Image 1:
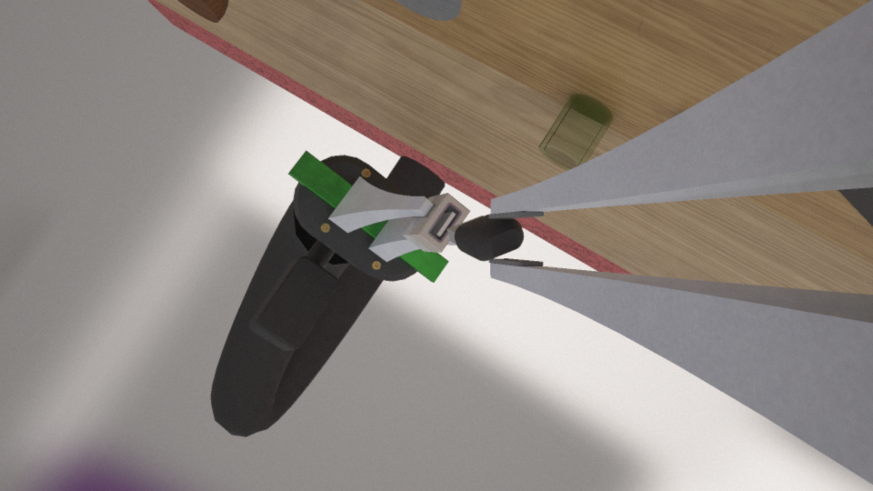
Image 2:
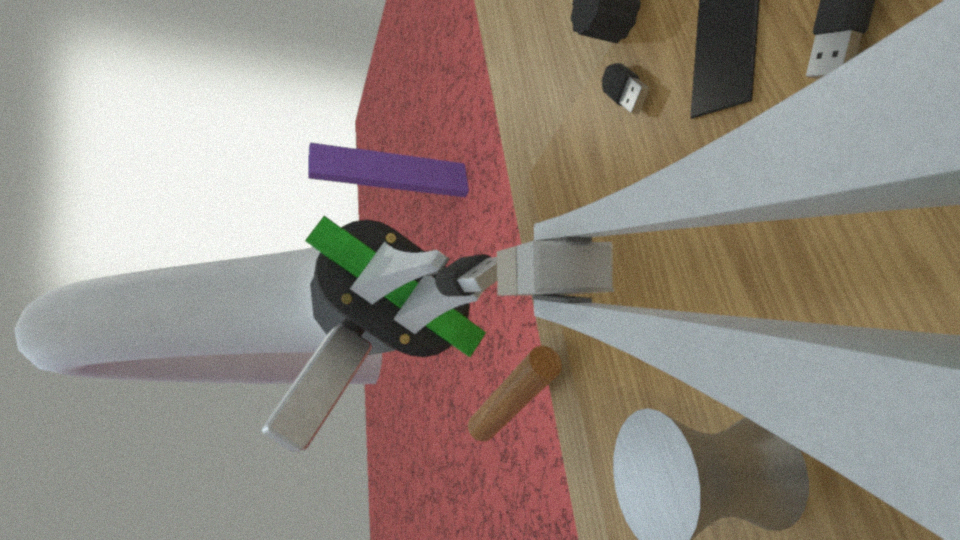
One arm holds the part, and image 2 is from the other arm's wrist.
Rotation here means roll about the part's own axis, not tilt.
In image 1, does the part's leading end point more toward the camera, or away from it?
Away
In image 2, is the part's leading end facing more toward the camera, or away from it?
Toward
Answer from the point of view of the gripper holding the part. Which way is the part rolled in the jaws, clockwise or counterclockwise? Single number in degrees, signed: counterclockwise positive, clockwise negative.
21
